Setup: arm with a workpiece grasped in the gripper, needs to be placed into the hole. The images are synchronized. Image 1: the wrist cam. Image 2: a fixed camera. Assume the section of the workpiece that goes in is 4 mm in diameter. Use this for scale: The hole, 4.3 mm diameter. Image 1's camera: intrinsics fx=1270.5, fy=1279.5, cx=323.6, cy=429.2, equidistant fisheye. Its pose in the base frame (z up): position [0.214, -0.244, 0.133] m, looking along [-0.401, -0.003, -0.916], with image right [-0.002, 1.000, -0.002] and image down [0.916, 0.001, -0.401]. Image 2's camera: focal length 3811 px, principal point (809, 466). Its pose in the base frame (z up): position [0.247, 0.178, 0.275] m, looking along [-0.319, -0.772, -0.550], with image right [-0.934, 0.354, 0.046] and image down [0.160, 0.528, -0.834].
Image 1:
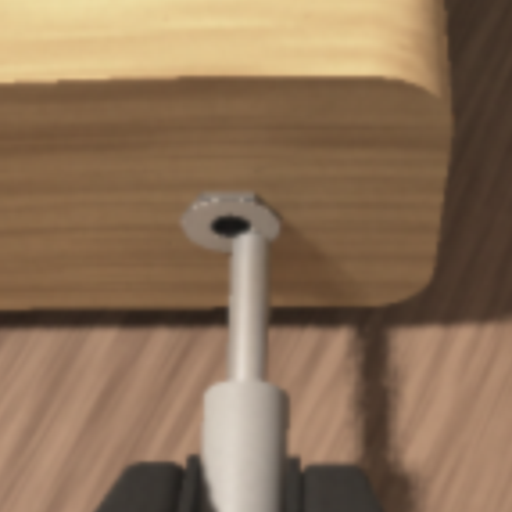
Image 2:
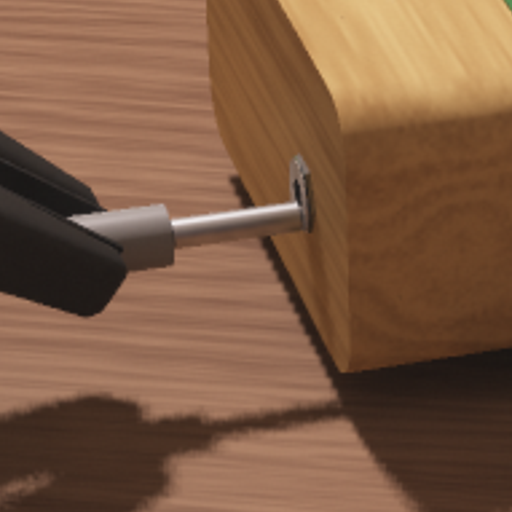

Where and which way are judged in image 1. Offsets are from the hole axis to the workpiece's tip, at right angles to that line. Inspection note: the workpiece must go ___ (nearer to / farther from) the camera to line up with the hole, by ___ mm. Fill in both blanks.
Nearer to, 1.9 mm
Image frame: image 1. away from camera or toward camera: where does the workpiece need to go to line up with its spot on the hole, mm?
toward camera, 1.9 mm
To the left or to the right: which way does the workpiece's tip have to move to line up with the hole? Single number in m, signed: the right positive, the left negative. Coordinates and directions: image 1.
-0.0022
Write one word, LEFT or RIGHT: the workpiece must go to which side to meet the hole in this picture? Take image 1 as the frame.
LEFT
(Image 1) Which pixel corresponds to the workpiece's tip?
(251, 238)
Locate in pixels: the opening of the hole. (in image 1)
(230, 226)
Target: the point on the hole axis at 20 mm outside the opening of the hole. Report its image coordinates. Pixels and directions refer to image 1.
(223, 406)
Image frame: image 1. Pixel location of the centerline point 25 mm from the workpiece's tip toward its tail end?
(244, 466)
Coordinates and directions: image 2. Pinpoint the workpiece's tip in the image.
(301, 216)
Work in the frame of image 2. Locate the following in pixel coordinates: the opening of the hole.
(298, 194)
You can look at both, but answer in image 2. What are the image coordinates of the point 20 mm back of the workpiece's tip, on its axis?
(151, 237)
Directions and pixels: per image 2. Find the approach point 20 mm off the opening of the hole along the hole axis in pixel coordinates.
(148, 215)
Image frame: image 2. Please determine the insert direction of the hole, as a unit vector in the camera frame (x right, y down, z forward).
[0.93, -0.16, 0.32]
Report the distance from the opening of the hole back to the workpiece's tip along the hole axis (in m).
0.0001 m
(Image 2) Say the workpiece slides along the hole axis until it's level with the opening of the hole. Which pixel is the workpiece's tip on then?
(302, 216)
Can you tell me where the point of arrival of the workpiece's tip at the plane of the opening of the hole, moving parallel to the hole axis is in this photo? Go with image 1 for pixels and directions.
(252, 237)
